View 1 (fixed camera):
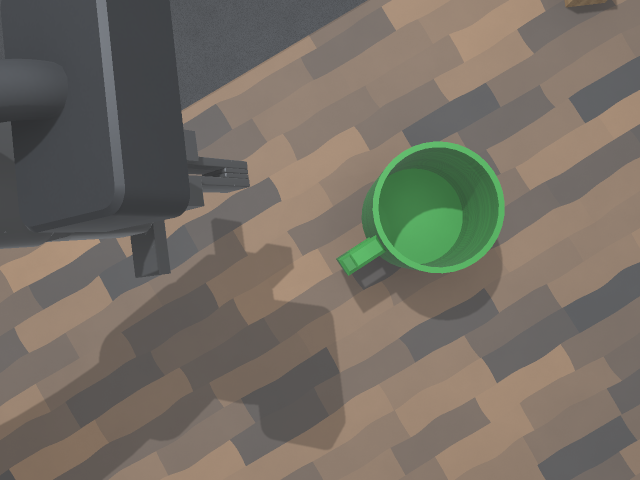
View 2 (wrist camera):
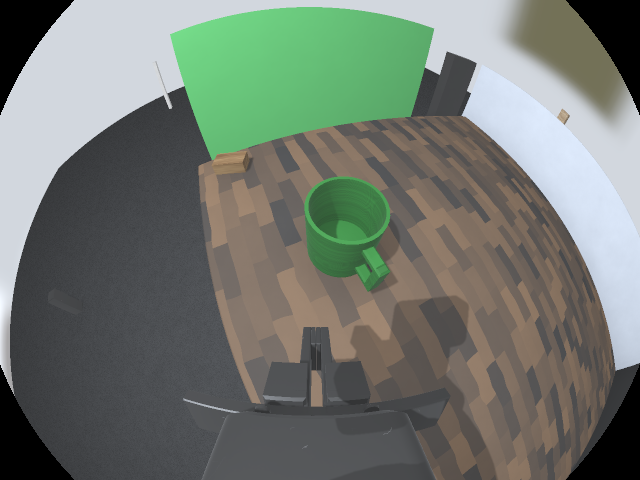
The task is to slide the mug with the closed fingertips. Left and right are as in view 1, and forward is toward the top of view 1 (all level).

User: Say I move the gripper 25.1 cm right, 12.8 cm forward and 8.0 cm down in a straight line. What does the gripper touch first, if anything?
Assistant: Nothing
